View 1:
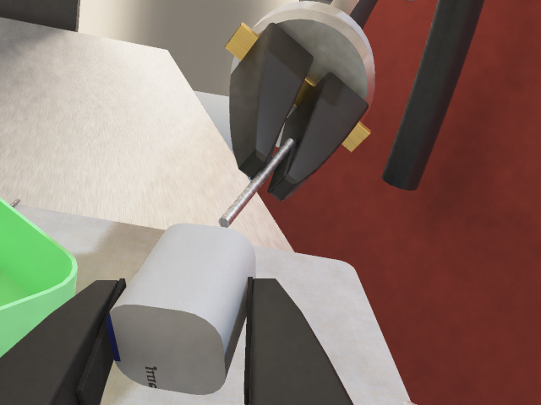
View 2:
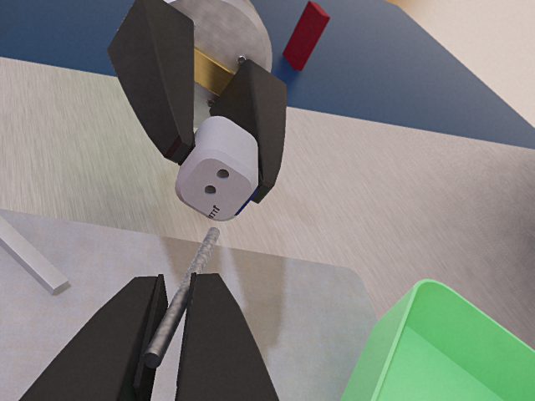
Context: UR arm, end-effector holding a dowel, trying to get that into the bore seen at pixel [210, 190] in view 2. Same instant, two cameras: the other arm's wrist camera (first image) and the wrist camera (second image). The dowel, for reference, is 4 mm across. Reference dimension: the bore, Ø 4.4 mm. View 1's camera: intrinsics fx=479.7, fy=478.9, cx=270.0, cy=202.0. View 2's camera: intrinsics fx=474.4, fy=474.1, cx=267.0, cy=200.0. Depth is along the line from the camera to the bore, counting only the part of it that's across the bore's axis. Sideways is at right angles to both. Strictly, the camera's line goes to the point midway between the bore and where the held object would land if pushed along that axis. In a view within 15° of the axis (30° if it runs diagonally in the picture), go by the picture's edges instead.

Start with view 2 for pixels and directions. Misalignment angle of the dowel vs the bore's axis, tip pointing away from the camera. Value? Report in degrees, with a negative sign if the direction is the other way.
+8
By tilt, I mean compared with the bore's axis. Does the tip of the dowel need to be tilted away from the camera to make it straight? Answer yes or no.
no
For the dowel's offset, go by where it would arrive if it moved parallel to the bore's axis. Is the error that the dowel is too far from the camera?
Yes
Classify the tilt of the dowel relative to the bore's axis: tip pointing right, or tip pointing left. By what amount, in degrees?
9° right
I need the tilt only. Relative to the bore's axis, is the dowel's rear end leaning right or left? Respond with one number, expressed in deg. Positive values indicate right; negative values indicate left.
-9
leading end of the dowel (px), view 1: (223, 223)
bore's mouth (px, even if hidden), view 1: (216, 264)
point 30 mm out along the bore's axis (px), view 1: (241, 210)
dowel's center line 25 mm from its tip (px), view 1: (254, 185)
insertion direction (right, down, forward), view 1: [-0.19, 0.50, -0.85]
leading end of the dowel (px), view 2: (214, 232)
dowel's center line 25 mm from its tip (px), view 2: (195, 270)
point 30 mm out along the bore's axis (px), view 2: (202, 238)
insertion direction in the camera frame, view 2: [-0.02, -0.51, 0.86]
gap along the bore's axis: 22 mm
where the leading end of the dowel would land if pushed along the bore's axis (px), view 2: (218, 197)
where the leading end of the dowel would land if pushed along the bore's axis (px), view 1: (203, 264)
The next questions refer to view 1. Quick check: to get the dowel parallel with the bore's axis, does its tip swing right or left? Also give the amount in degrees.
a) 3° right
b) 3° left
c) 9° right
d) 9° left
c
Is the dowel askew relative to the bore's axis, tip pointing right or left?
left
